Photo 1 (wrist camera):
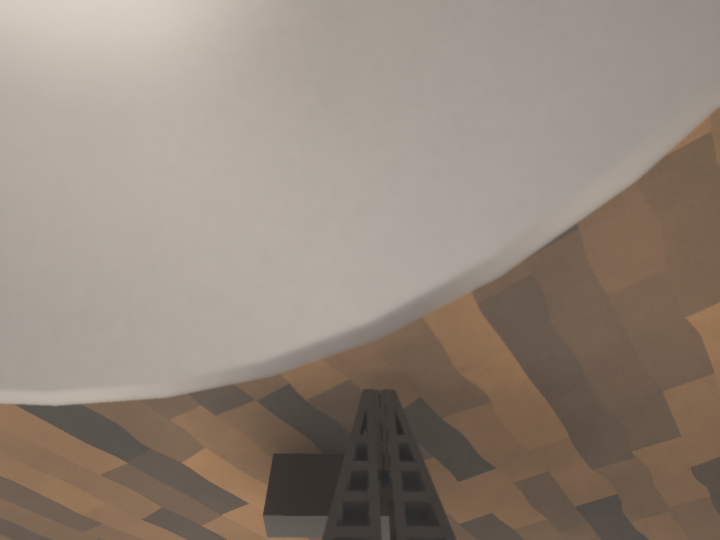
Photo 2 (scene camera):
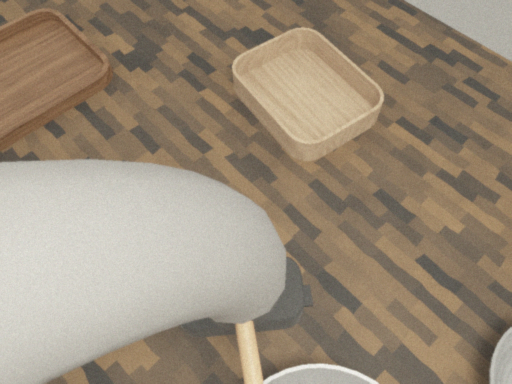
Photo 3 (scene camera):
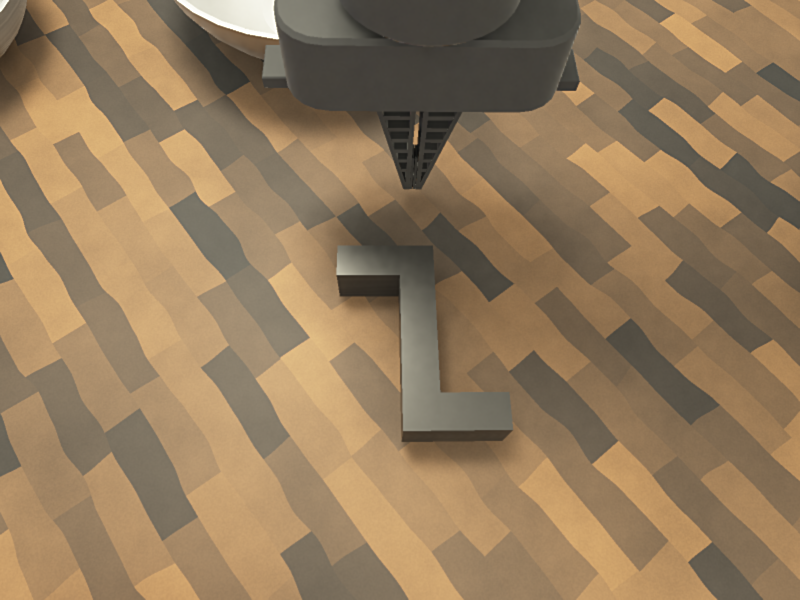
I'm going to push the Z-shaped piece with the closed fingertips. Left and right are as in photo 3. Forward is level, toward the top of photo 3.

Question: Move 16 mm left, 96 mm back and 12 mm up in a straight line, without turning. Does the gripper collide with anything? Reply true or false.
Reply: true
